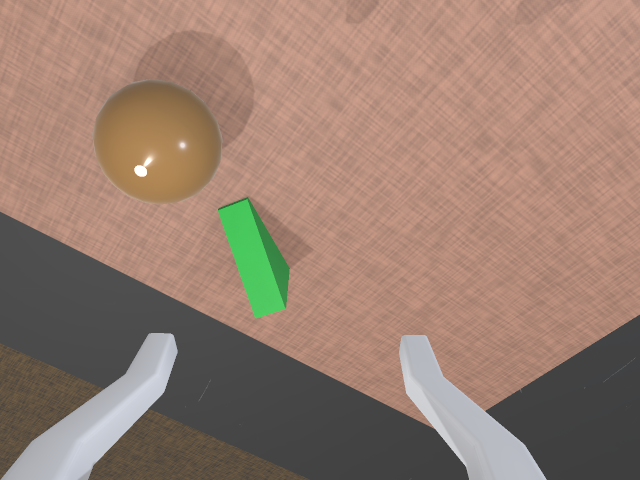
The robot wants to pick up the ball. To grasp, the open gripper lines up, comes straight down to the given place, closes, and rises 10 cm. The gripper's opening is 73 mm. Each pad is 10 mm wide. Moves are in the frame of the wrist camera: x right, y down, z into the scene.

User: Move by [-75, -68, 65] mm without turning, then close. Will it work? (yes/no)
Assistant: no

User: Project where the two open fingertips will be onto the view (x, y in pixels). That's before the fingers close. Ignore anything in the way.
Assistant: [58, 166] and [215, 167]
